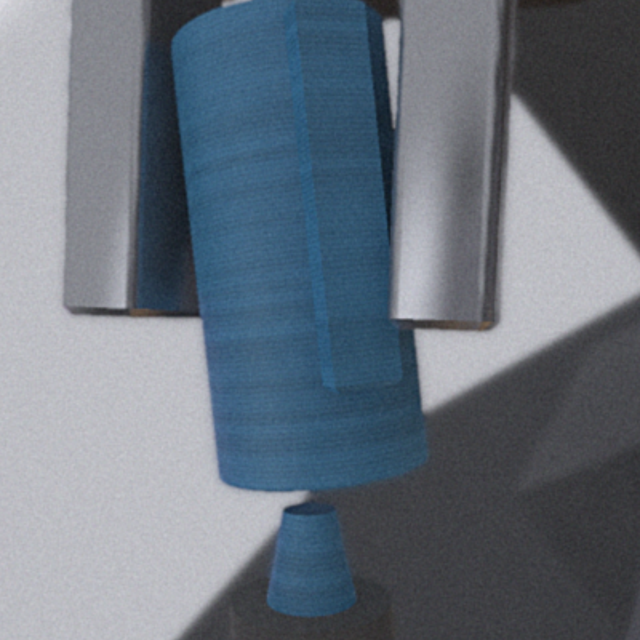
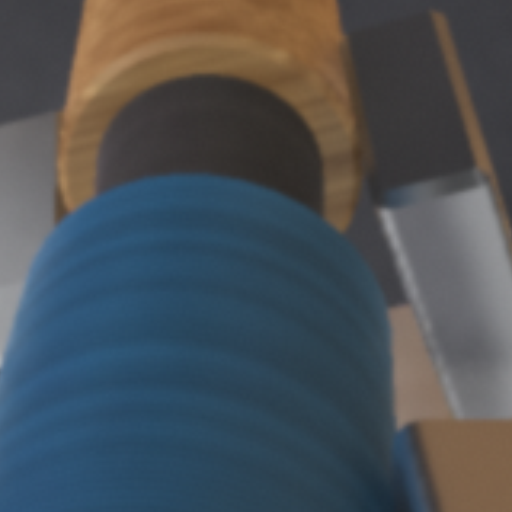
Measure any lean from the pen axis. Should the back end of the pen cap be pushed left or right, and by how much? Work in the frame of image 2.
Right, 4.3°

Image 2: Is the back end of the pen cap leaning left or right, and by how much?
Left, 4.3°

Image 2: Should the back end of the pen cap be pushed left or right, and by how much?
Right, 4.3°

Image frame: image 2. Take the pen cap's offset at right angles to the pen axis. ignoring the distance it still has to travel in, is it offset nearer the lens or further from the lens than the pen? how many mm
nearer the lens, 5 mm

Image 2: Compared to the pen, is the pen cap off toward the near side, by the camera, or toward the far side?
Toward the near side, 5 mm.
